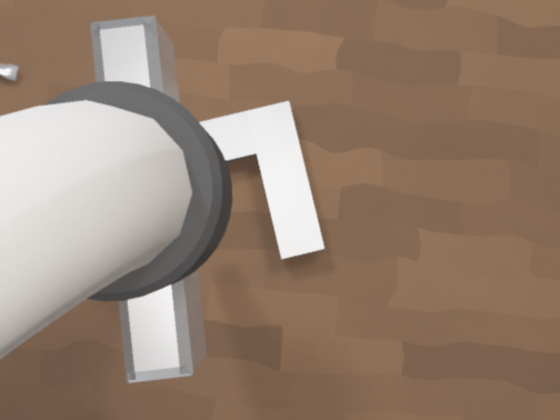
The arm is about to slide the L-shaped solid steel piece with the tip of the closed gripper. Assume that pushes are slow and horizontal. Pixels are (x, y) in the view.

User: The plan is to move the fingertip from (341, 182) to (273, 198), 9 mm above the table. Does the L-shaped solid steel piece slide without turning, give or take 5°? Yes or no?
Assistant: No
